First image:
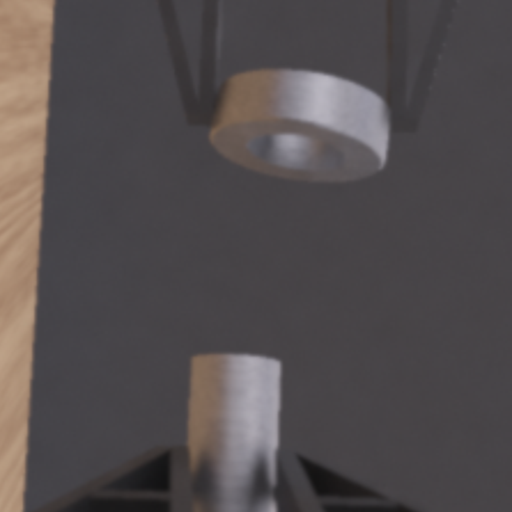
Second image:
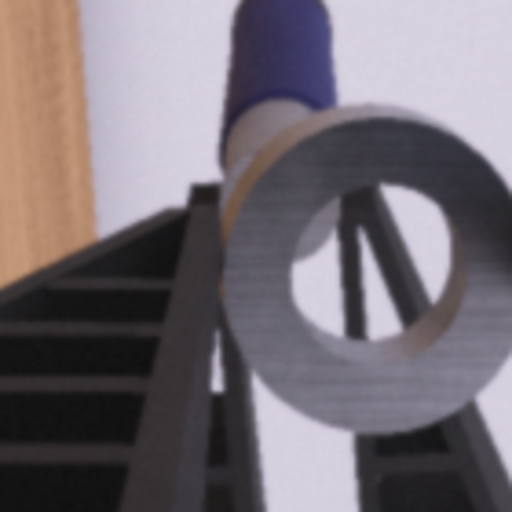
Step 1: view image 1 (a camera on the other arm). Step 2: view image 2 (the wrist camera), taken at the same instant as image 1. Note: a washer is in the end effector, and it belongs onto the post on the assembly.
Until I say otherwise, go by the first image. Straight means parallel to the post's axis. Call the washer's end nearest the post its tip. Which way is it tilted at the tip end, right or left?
left
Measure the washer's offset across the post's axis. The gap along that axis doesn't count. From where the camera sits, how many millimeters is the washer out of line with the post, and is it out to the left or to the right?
5.7 mm, to the right
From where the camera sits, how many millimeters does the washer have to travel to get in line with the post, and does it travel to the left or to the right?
5.7 mm, to the left
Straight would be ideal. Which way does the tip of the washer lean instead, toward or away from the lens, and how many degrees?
Toward the lens, 4°
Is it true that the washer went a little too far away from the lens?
Yes
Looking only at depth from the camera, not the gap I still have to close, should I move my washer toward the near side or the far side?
Toward the near side.
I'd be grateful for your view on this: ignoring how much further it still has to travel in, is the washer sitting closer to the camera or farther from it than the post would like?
farther
